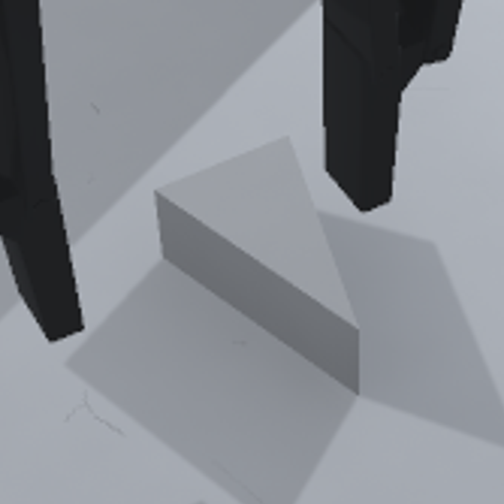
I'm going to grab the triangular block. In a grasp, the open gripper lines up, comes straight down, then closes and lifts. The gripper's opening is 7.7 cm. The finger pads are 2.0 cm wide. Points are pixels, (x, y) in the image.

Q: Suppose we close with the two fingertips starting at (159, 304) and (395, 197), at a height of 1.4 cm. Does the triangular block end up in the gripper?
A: Yes.
